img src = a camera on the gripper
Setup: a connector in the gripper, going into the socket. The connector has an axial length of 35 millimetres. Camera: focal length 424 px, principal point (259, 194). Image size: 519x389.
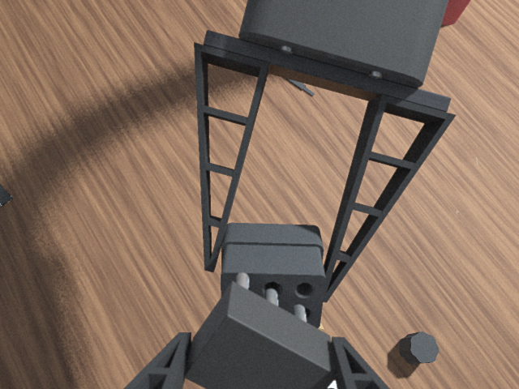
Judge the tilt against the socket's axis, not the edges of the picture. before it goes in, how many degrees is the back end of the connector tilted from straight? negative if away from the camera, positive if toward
+9°
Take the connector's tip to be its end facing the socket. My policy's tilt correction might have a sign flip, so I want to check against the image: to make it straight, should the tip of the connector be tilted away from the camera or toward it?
The tip should be tilted toward the camera.
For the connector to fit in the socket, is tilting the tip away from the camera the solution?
No
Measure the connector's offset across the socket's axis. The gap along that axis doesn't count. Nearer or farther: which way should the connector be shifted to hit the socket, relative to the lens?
Farther
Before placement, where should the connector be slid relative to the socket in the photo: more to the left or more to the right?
It should be slid more to the right.
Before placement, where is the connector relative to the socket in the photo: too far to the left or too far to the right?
It's too far to the left.
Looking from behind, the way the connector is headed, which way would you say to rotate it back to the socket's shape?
Counterclockwise.
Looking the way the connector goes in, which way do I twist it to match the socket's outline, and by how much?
Counterclockwise, 31°
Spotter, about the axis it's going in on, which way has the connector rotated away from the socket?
Clockwise
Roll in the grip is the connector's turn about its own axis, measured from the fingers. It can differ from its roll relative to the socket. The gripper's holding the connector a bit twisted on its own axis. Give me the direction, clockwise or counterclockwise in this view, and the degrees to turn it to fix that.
Counterclockwise, 31°
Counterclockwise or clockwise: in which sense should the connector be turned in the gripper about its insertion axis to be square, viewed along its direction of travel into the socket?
Counterclockwise
